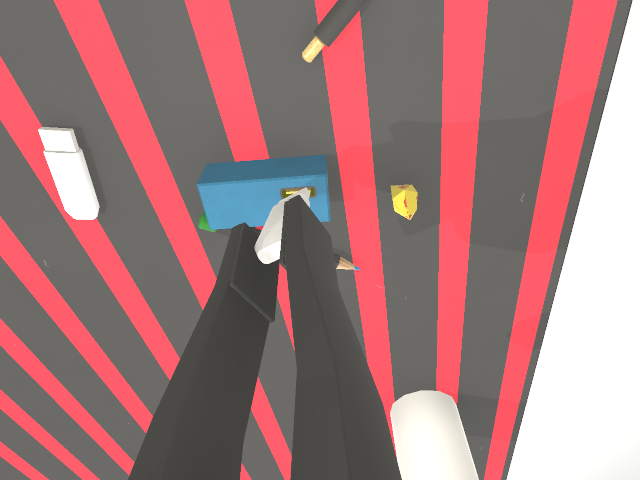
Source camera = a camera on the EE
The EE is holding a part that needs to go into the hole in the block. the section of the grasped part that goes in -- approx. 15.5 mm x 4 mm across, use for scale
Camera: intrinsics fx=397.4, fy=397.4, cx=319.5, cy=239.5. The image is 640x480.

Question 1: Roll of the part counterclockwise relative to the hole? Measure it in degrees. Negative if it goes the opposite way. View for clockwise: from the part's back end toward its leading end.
26
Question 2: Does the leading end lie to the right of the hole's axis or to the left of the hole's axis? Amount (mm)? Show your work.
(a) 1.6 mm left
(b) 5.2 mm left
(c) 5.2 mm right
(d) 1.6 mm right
Leading end at (294, 197), hole at (298, 192)
Gap along the axis ≈ 12.0 mm
Pushed straight in, it lands at (295, 185)
Its miss has a component of 3.2 px left
Scale that way ≈ 2.01 px/mm
Offset = 3.2 / 2.01 = 1.6 mm
Answer: a
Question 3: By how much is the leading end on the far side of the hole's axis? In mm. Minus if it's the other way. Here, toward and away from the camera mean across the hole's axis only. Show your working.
Leading end at (294, 197), hole at (298, 192)
Gap along the axis ≈ 12.0 mm
Pushed straight in, it lands at (295, 185)
Its miss has a component of 7.2 px to the near side
Scale that way ≈ 1.77 px/mm
Offset = 7.2 / 1.77 = 4.1 mm
Answer: -4.1
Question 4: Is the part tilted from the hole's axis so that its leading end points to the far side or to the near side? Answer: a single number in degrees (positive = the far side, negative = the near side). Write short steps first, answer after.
Leading end at (294, 197)
50 mm back along its center line: (275, 249)
If it were straight, that would be at (288, 266)
The difference has a component of 14.8 px to the near side
At about 2.13 px/mm, that's 14.8 / 2.13 = 6.9 mm
Its back end leans asin(6.9 / 50) = 8° that way, so its leading end points to the far side
Answer: 8
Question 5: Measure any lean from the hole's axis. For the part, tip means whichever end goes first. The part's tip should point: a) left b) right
a
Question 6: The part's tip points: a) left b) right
b
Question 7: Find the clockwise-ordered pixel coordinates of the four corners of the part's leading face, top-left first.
(278, 201), (306, 186), (310, 193), (282, 208)
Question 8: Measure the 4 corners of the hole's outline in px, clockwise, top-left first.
(281, 190), (313, 187), (314, 195), (282, 198)
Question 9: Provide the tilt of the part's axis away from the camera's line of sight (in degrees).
23°
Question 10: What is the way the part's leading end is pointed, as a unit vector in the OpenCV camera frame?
[0.08, -0.47, 0.88]
